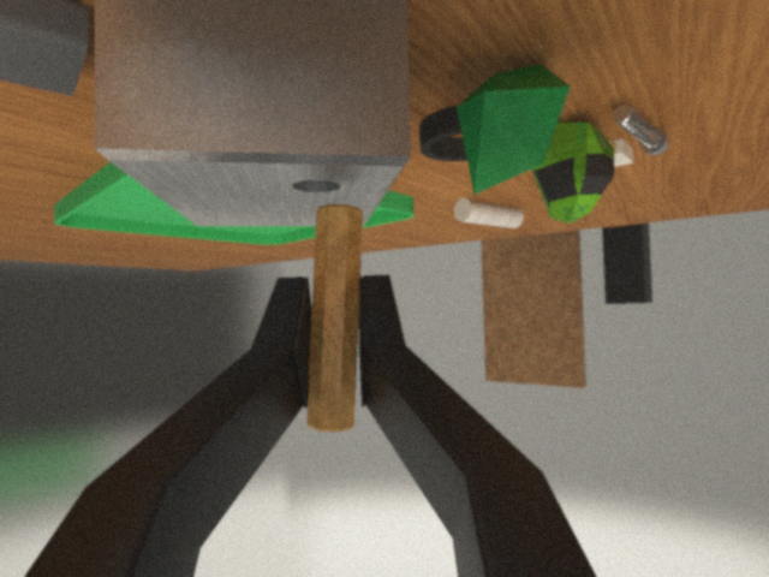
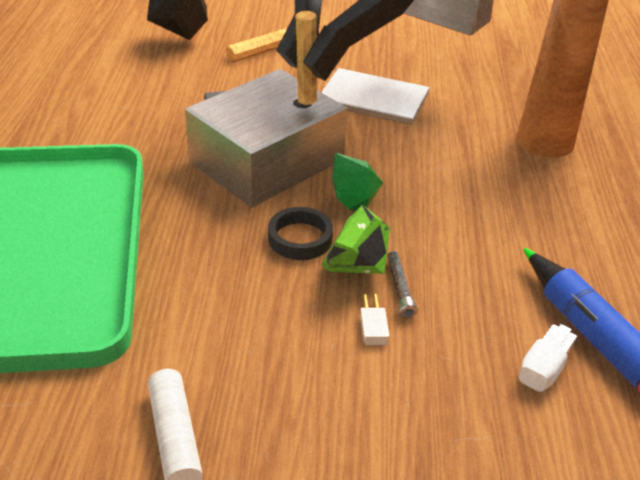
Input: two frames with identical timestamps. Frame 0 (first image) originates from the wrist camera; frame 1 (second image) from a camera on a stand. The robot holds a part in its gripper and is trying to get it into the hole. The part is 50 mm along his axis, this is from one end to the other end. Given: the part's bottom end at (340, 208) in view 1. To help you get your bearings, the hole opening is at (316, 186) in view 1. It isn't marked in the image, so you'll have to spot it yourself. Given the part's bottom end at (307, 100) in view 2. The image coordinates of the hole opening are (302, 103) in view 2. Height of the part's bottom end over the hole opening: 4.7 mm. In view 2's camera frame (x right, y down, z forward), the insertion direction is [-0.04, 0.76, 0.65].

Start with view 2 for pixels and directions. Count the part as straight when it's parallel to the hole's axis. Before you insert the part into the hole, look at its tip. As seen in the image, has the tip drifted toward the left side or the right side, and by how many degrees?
The right side, 2.5 degrees

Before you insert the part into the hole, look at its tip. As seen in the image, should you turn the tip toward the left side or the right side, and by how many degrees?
The left side, 2.5 degrees

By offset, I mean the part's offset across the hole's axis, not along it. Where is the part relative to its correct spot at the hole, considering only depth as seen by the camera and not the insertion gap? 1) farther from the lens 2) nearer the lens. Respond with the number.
2

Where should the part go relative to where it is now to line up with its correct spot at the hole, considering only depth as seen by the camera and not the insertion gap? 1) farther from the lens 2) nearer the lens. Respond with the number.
1

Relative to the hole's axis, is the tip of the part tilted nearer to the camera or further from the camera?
Nearer

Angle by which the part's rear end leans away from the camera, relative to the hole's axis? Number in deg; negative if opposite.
2.7

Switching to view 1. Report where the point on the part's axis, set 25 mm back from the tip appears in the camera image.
(335, 315)

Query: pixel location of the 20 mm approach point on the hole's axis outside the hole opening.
(318, 273)

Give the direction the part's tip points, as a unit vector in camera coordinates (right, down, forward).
[0.04, -1.00, 0.05]

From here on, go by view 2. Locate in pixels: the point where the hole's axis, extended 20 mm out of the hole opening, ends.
(303, 71)

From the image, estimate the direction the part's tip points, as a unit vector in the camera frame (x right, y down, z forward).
[0.00, 0.79, 0.61]

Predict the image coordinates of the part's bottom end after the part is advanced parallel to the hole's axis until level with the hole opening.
(307, 108)

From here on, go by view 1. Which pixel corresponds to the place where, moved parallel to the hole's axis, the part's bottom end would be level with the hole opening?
(339, 188)
